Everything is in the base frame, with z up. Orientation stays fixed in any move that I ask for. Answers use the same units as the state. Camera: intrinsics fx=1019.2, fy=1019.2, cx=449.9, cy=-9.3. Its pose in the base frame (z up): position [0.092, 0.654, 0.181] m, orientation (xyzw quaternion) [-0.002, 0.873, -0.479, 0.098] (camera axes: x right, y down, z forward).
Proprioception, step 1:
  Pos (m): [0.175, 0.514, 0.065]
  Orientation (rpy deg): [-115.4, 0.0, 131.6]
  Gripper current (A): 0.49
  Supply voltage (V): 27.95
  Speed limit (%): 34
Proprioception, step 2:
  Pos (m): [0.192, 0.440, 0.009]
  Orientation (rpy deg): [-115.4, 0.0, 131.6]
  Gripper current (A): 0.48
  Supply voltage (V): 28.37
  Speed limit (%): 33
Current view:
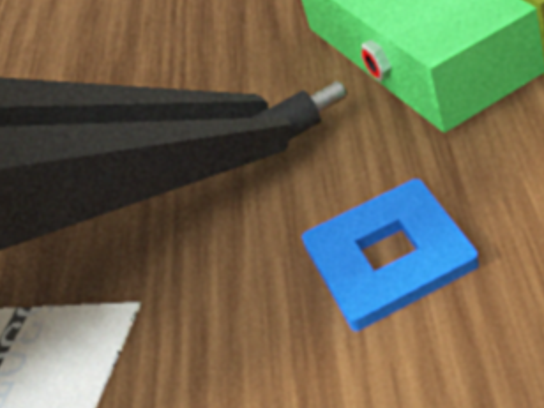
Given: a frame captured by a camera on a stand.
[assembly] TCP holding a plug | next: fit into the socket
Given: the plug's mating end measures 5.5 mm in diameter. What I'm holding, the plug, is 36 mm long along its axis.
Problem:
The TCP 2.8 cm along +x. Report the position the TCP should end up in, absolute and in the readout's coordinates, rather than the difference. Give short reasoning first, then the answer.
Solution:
Now at [0.192, 0.440, 0.009]
Move by [0.028, 0.000, 0.000]
x: 0.192 + 0.028 = 0.220
y: 0.440 + 0.000 = 0.440
z: 0.009 + 0.000 = 0.009
=> [0.220, 0.440, 0.009]
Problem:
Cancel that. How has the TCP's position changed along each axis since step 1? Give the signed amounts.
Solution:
[0.017, -0.074, -0.056]
